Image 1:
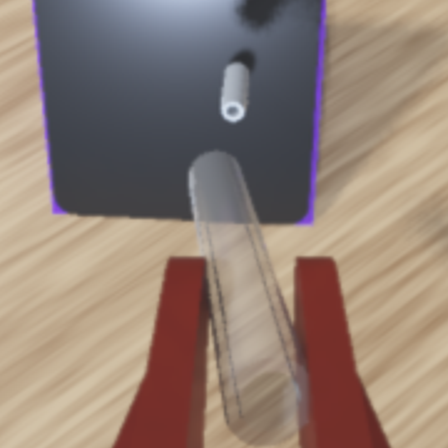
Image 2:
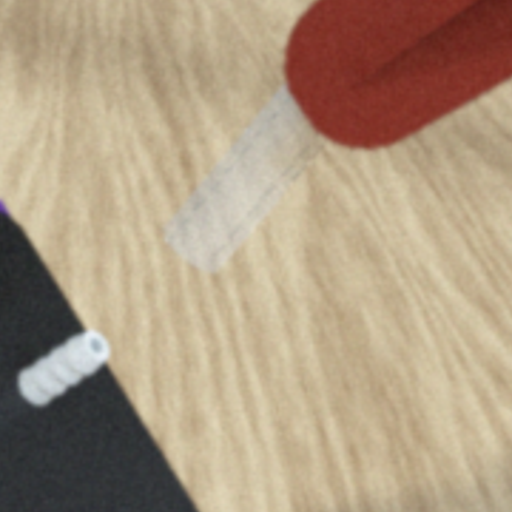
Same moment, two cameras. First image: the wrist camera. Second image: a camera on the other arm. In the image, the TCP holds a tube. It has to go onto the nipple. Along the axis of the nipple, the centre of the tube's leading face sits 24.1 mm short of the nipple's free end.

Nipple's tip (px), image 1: (233, 111)
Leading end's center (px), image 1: (214, 176)
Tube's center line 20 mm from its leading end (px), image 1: (230, 238)
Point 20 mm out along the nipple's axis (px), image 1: (225, 177)
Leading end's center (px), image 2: (189, 250)
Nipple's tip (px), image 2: (96, 345)
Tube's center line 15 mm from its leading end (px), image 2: (256, 171)
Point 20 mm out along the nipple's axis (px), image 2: (189, 283)
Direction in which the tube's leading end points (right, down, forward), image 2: [-0.56, 0.73, 0.40]
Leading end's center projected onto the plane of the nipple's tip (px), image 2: (76, 327)
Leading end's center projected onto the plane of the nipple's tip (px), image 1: (225, 96)

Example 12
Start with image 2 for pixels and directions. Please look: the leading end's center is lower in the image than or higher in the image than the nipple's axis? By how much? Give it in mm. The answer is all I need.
3.9 mm higher

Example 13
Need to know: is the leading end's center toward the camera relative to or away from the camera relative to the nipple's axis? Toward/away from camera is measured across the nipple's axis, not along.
Toward

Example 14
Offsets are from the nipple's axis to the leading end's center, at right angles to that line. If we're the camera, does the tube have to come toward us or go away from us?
away from us

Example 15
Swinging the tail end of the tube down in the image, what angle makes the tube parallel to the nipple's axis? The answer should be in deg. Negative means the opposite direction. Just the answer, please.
15

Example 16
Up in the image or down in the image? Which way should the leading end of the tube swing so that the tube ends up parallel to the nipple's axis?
Up

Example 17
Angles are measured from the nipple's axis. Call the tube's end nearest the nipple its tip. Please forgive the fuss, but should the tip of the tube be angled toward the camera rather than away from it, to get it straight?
No

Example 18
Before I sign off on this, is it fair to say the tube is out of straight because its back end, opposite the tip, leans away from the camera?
Yes
